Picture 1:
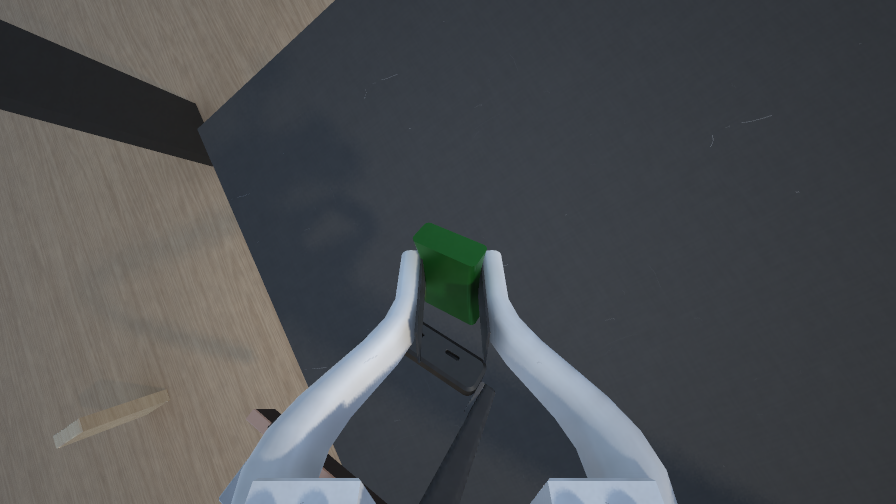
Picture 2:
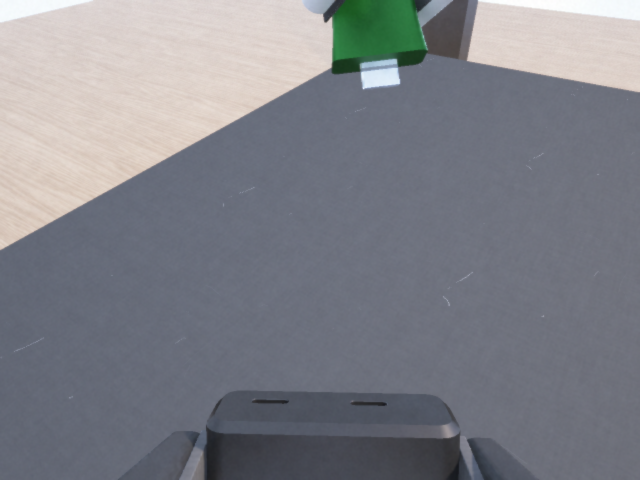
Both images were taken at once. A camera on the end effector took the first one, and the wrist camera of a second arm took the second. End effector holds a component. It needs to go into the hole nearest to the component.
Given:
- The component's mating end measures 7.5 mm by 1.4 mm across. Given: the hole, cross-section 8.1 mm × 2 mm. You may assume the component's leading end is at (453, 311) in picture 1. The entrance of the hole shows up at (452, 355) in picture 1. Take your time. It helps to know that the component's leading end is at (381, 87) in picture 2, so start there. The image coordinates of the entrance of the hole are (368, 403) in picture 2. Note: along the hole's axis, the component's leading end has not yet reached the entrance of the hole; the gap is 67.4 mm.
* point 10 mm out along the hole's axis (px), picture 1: (452, 349)
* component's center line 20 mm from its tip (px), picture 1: (451, 276)
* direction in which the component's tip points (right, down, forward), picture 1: [0.05, 0.64, 0.77]
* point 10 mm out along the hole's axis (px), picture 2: (369, 359)
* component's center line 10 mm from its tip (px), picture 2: (375, 37)
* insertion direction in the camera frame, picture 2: [-0.01, 1.00, 0.10]
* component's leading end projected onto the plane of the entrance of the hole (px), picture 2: (375, 408)
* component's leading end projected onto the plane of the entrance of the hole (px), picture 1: (451, 360)
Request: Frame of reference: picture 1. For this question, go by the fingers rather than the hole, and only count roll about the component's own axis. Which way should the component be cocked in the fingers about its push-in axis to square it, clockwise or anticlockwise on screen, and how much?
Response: anticlockwise, 32°
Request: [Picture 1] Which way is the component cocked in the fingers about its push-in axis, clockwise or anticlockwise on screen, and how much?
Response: clockwise, 32°
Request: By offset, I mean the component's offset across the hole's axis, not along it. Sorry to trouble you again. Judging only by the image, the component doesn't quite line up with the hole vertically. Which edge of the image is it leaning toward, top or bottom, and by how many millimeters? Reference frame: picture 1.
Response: Bottom, 2.6 mm
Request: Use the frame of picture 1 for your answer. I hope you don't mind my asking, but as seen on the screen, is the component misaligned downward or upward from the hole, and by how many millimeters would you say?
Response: Downward, 2.6 mm
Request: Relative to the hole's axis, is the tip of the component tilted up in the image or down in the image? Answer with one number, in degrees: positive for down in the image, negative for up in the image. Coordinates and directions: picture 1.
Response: 9
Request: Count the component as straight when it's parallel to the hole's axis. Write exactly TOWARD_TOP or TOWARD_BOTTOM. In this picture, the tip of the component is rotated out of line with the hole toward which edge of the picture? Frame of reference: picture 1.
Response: TOWARD_BOTTOM
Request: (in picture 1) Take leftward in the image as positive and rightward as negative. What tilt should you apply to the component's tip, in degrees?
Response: 3°
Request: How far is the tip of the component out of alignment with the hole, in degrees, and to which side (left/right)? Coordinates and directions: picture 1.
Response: 3 degrees, right
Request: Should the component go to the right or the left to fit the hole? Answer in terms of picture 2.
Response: It should go to the left.
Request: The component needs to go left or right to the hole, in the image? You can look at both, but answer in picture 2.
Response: Left
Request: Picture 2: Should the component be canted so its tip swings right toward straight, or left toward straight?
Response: Left
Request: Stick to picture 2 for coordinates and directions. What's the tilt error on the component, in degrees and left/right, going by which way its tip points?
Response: 8° right
